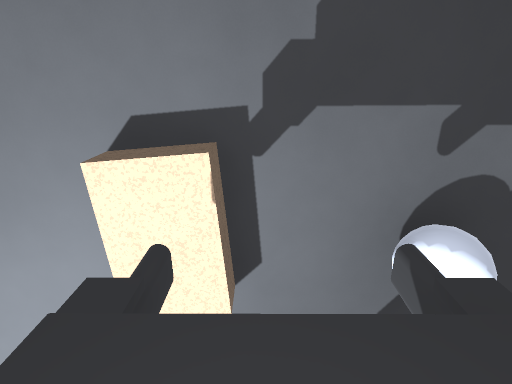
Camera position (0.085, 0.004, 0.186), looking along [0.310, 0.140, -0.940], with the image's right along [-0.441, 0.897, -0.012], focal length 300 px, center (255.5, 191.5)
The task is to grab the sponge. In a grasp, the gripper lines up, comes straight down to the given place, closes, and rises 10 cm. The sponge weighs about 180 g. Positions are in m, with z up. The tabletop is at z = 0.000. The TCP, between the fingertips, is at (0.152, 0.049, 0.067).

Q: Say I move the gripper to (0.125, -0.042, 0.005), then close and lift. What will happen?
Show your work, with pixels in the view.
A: Open fingertips: (72, 111) and (245, 110)
Their height above the table: 0.005 m
Way in: clear.
Between the pads: nothing. They close 0.008 m to the side of it.
Answer: The fingers miss it, and close on air.

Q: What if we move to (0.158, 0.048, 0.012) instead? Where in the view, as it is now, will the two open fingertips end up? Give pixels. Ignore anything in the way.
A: (191, 223) and (350, 223)

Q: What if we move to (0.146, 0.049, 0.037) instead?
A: (190, 226) and (376, 226)

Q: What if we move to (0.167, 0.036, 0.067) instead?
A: (134, 280) and (350, 280)

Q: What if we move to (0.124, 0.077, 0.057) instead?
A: (253, 231) and (466, 231)

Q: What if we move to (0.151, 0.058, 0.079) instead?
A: (185, 287) and (423, 287)

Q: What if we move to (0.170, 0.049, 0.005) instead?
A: (187, 234) and (338, 234)

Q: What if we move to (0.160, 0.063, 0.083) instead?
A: (184, 314) and (424, 314)
